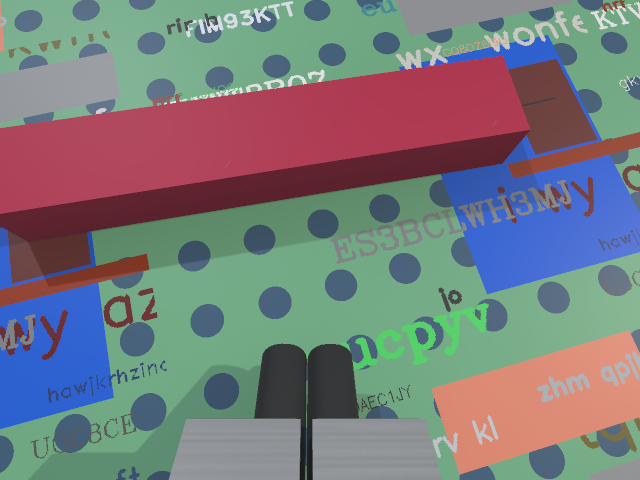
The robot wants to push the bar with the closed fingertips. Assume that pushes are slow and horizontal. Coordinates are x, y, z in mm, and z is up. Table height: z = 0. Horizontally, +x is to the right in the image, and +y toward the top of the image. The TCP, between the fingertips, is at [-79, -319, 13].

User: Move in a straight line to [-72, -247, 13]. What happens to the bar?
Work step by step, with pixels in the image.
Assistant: The push goes from [307, 358] to [333, 106].
In the image, it goes mostly up.
The center of mass is at [265, 148]. Projected to the push's height, it's at [264, 143].
The push's line passes right of the center of mass.
Pushing up, right of the center of mass, turns it counterclockwise.
Answer: It slides, and turns counterclockwise by about 20° (seen from above).
